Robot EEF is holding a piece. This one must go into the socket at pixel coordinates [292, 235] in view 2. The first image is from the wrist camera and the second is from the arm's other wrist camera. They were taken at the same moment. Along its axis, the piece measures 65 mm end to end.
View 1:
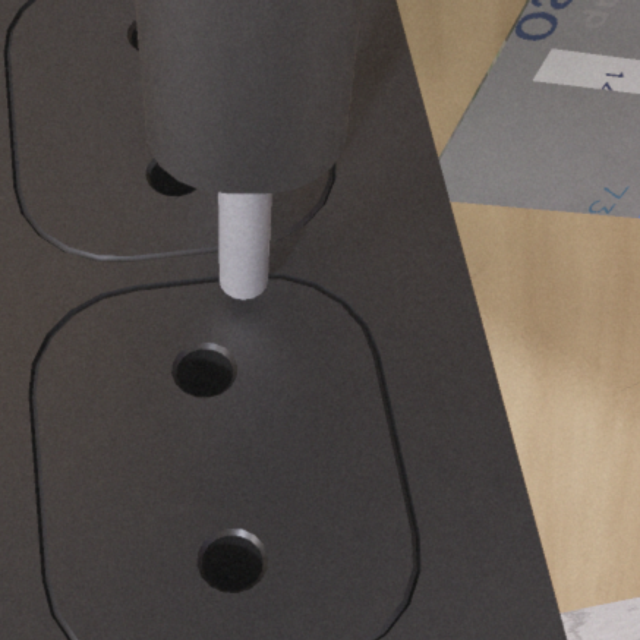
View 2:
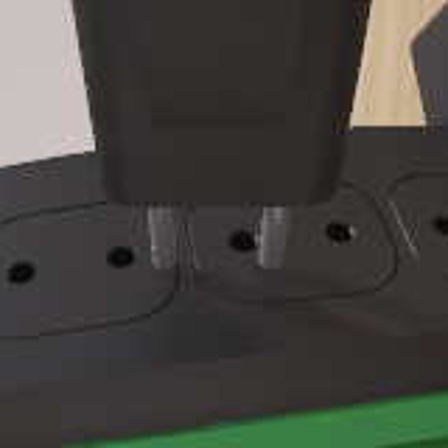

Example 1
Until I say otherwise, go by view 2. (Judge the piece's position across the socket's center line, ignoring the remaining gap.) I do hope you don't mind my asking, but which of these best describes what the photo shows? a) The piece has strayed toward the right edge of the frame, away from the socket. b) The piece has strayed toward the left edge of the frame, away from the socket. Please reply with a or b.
b
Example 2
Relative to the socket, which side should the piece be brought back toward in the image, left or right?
Right
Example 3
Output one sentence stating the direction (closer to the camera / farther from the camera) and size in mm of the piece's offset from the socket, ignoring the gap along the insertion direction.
The piece is 10 mm closer to the camera.
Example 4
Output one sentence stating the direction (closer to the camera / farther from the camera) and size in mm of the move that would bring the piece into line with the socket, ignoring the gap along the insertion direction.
Move it 10 mm farther from the camera.
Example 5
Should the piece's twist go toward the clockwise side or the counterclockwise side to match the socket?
counterclockwise
